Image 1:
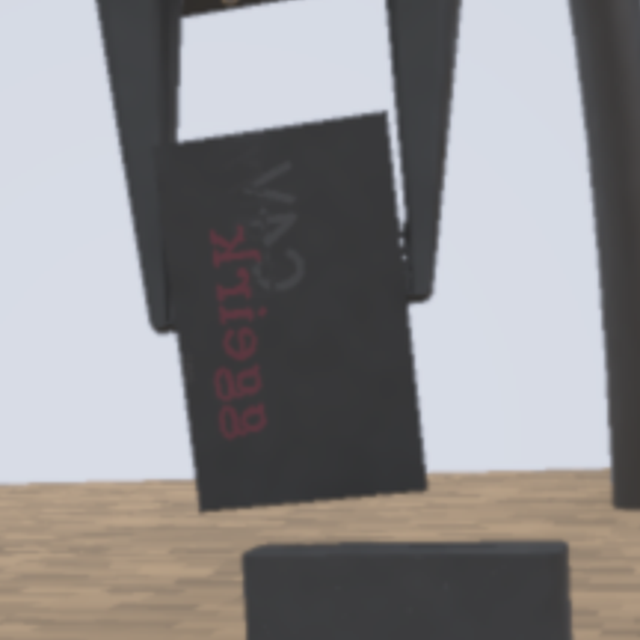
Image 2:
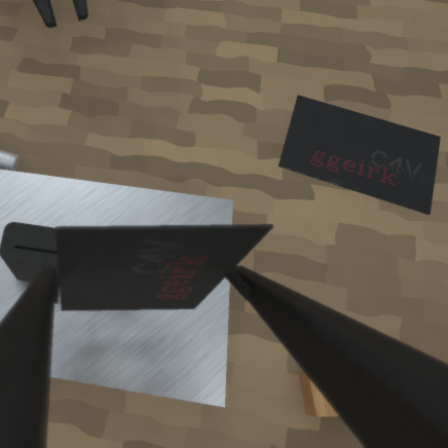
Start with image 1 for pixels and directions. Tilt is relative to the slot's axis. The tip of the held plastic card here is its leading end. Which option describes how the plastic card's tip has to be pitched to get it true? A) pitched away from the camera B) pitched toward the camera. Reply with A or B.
B

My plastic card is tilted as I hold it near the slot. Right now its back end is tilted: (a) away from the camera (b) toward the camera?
b

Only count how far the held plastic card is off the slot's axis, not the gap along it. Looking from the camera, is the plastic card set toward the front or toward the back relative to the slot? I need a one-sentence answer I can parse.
It is set toward the back.

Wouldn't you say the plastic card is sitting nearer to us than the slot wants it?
No

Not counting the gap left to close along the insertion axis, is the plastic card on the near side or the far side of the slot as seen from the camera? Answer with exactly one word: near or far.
far

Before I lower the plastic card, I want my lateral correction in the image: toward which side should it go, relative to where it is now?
The right.

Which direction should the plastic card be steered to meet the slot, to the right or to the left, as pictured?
It should be steered to the right.

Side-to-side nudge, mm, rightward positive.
19.9 mm

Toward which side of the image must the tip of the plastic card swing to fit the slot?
Left

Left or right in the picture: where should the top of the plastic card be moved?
Right

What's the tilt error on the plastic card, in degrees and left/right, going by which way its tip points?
3° right
